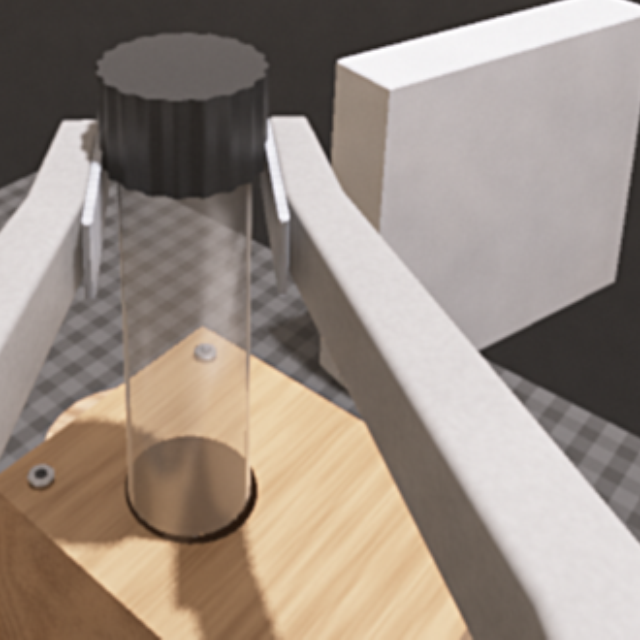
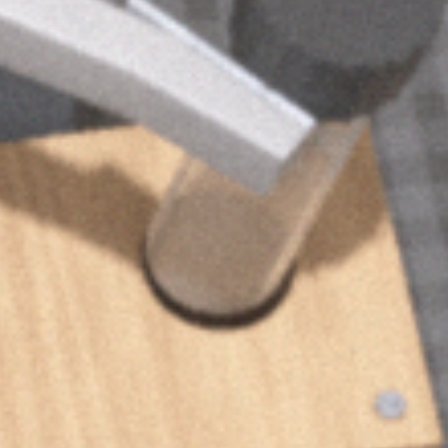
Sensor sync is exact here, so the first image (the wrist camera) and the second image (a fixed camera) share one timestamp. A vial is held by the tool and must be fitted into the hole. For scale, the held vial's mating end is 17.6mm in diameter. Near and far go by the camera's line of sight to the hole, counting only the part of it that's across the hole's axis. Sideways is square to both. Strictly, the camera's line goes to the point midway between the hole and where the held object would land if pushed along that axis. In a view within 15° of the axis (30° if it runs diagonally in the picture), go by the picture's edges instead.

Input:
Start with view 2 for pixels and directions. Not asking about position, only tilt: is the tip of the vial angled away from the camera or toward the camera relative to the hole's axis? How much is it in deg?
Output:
toward, 1 degree

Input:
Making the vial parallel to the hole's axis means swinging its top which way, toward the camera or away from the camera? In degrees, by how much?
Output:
toward, 1 degree

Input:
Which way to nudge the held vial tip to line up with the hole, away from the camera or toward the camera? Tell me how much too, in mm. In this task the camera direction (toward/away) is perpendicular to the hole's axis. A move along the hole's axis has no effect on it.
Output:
toward, 0.6 mm

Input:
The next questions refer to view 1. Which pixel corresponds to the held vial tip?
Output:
x=189, y=489

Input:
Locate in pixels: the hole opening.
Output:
x=191, y=486

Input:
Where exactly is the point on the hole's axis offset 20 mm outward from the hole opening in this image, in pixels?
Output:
x=193, y=371

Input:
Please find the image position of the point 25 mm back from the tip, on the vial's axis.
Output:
x=186, y=342

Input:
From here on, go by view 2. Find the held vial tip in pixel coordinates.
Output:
x=214, y=253

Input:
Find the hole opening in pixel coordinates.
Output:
x=218, y=260

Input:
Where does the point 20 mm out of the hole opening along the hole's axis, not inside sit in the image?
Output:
x=252, y=188

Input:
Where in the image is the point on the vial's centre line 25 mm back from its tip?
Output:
x=262, y=158

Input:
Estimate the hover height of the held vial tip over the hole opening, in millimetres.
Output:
0.4 mm

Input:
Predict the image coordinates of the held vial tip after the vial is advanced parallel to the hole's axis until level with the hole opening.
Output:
x=213, y=254

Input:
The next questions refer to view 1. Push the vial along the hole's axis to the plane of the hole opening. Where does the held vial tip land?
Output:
x=189, y=491
